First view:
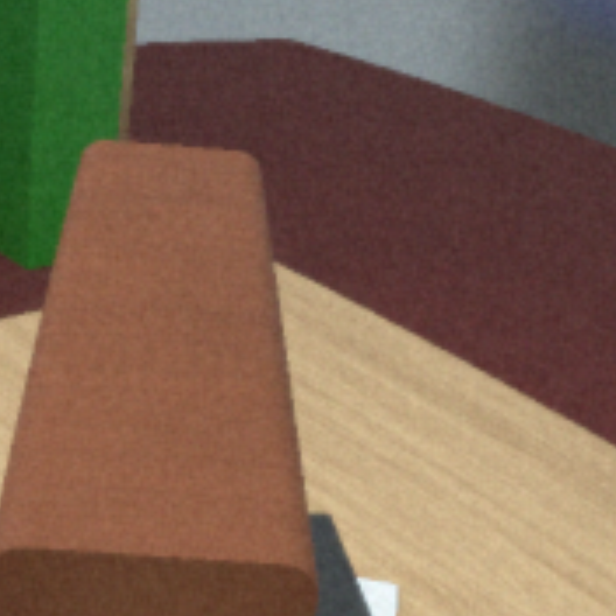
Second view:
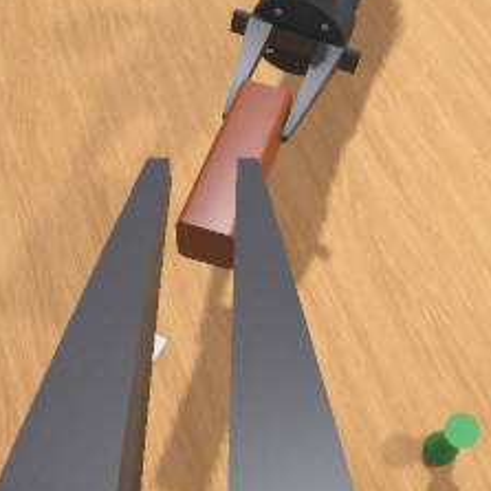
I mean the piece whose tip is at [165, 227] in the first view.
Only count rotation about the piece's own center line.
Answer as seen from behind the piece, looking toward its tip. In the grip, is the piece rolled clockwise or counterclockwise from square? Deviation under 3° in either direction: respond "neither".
Clockwise

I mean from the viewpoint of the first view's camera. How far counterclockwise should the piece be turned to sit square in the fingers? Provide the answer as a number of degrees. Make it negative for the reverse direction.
6

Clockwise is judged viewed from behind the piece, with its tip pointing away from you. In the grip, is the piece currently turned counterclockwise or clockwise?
Clockwise

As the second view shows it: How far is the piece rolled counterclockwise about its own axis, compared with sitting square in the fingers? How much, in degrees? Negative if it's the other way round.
6
